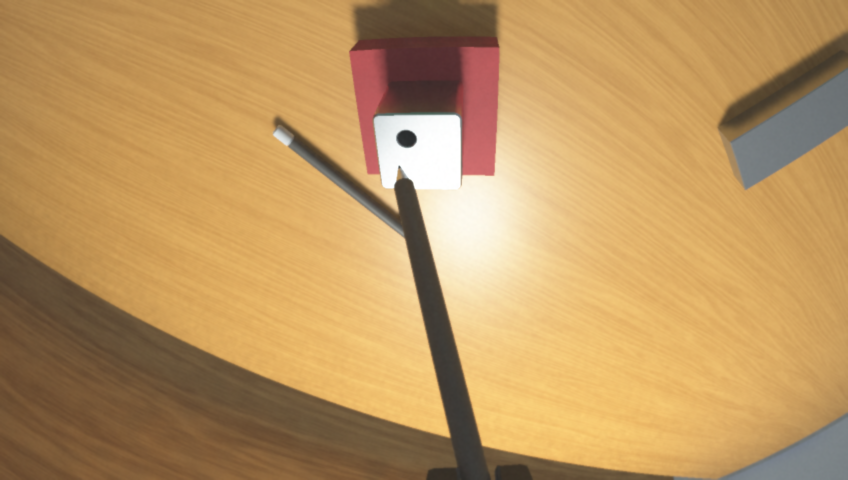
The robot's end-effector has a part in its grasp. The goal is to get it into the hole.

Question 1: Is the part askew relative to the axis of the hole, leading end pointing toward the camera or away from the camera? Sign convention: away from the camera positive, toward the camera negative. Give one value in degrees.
-8

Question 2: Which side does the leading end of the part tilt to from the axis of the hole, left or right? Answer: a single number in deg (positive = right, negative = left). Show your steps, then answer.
Leading end at (399, 165)
50 mm back along its center line: (429, 290)
If it were straight, that would be at (371, 270)
The difference has a component of 62.7 px right
At about 3.68 px/mm, that's 62.7 / 3.68 = 17.0 mm
Its rear end leans asin(17.0 / 50) = 20° that way, so its leading end points left
So: -20

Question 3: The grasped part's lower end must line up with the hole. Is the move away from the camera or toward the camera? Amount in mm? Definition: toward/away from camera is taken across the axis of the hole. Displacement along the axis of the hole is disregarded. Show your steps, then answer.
Leading end at (399, 165), hole at (406, 139)
Gap along the axis ≈ 19.1 mm
Pushed straight in, it lands at (406, 139)
Its miss has a component of 0.2 px away from the camera
Scale that way ≈ 2.21 px/mm
Offset = 0.2 / 2.21 = 0.1 mm
So: Toward, 0.1 mm
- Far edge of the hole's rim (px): (404, 147)
